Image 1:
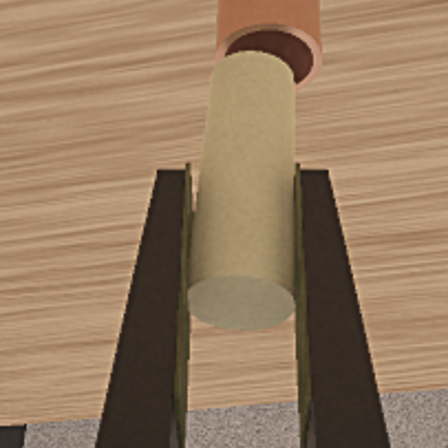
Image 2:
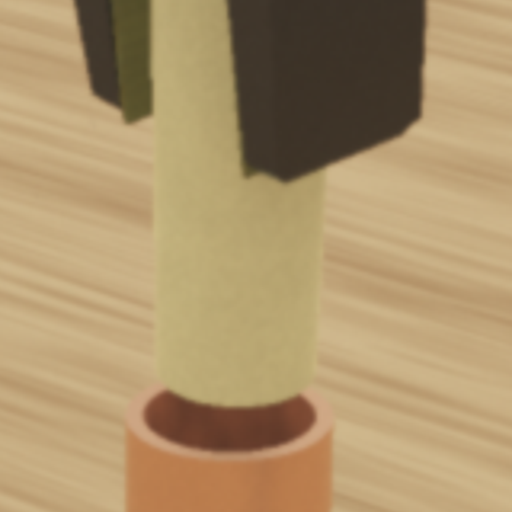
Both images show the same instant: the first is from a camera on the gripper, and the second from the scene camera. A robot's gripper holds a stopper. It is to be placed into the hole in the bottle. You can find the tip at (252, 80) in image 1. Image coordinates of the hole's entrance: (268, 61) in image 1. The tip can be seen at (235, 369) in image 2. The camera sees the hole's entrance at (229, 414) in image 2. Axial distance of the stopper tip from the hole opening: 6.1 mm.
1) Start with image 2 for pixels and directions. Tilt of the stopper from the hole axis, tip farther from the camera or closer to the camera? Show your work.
If it were straight, the stopper would be seen about 66° from end-on
It's seen about 63° from end-on
Its back end leans 66 - 63 = 3° closer to the camera, so its tip points farther from the camera
Answer: farther
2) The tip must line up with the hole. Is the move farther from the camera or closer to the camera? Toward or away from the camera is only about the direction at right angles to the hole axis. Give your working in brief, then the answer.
Image 2: tip at (235, 369), hole at (229, 414)
Image 1: tip at (252, 80), hole at (268, 61)
Let g be the gap along the axis, d the offset away from image 2's camera, and s the offset to the right in image 2
s ≈ 0.5 mm
In image 2 it looks 4.1 mm out along the axis: 0.9 g + 0.43 d = 4.1
In image 1 it looks -2.9 mm across the axis (right is positive): 0.76 d - 0.65 s = -2.9
Solving: g = 6.2 mm, d = -3.4 mm
Answer: farther
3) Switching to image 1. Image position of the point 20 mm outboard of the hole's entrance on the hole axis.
(269, 149)
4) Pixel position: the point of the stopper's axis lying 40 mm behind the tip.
(241, 276)
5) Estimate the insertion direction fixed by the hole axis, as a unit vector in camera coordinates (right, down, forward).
[0.01, -0.83, 0.56]
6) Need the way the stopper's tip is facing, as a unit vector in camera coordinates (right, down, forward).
[0.05, -0.82, 0.58]
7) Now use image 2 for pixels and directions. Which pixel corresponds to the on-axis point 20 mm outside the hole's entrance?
(231, 213)
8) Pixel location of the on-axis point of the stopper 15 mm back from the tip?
(239, 218)
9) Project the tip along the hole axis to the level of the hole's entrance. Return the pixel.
(235, 430)
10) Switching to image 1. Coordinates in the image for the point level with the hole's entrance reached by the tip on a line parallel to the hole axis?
(252, 55)
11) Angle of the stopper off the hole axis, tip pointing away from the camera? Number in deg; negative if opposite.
+1
